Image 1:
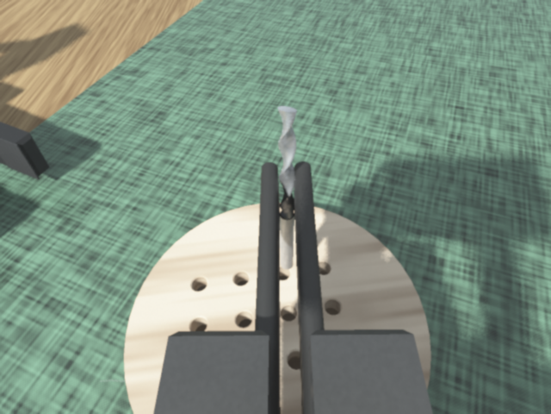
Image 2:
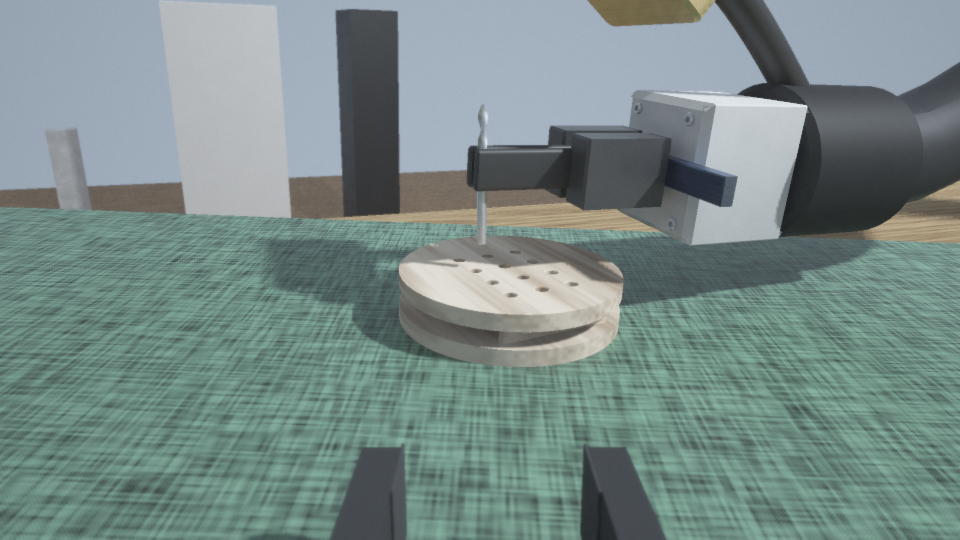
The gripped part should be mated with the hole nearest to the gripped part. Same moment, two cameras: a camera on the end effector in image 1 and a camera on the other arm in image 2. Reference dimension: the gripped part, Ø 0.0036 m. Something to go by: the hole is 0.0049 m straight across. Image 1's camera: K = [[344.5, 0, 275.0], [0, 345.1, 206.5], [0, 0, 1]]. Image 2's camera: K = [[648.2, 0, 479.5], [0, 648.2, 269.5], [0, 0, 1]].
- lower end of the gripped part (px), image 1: (286,264)
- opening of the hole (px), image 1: (282,272)
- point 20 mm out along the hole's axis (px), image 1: (281,237)
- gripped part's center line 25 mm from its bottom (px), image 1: (287,209)
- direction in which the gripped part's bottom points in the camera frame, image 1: [0.02, 0.65, 0.76]
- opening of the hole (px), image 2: (474,270)
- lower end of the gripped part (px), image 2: (481,243)
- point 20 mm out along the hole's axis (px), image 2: (476,220)
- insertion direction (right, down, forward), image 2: [-0.03, 0.94, 0.35]
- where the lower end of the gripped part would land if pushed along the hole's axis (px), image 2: (480,268)
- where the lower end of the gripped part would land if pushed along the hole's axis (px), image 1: (287,281)
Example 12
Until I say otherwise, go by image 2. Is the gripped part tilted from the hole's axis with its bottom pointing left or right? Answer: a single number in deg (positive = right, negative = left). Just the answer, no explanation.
1
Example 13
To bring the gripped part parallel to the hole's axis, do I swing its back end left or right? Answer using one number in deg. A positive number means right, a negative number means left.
1
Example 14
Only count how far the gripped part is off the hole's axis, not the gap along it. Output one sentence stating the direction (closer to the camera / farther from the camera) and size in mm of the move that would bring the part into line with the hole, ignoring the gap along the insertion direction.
Move it 2 mm closer to the camera.
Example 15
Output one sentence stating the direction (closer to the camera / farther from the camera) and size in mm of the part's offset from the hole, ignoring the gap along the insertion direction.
The part is 2 mm farther from the camera.
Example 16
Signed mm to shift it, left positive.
2 mm
